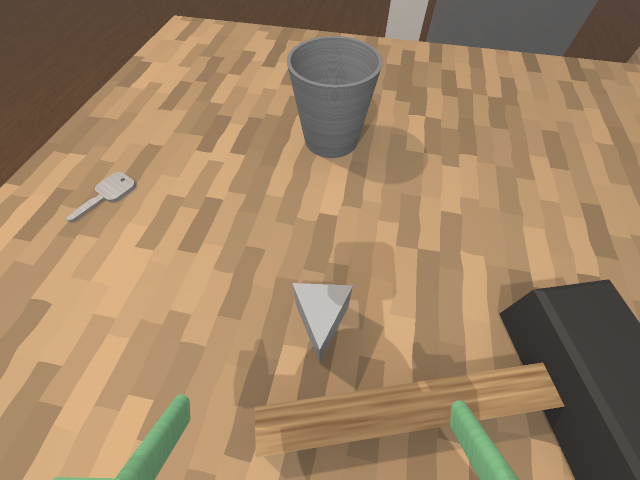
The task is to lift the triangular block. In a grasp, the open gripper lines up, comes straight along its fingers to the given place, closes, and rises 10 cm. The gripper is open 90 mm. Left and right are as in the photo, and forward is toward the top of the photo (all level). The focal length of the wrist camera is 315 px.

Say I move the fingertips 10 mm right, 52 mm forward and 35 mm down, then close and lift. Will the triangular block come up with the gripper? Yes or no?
No

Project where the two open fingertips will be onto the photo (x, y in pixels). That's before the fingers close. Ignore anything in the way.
(253, 303) and (422, 306)

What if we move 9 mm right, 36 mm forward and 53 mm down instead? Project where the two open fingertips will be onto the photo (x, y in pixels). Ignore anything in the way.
(254, 342) and (417, 345)

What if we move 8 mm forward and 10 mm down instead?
(205, 385) and (436, 390)

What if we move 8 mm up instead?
(183, 405) and (457, 411)

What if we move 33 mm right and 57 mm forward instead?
(292, 263) and (494, 266)

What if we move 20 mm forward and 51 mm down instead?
(233, 373) and (406, 376)

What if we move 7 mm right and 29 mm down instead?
(230, 413) and (441, 418)

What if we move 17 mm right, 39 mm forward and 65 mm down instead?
(272, 343) and (425, 346)

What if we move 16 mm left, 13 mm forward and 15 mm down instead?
(172, 374) and (391, 378)
